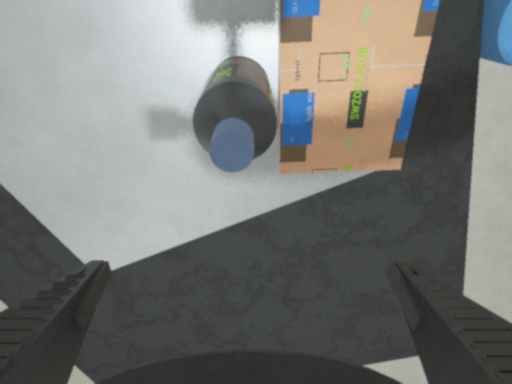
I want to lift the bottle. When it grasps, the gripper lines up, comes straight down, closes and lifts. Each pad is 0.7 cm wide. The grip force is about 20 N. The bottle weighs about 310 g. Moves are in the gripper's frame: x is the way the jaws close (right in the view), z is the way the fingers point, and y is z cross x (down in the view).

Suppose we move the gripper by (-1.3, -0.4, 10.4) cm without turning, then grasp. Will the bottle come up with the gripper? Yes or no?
Yes

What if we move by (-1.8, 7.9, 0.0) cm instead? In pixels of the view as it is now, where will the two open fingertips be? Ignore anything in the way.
(112, 377) and (317, 376)

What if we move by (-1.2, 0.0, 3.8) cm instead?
(116, 208) and (333, 209)

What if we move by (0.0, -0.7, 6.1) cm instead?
(152, 173) and (348, 175)

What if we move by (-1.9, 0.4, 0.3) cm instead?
(66, 269) and (334, 269)

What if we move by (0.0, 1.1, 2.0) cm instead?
(133, 252) and (365, 252)

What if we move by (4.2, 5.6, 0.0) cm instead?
(226, 351) and (445, 350)
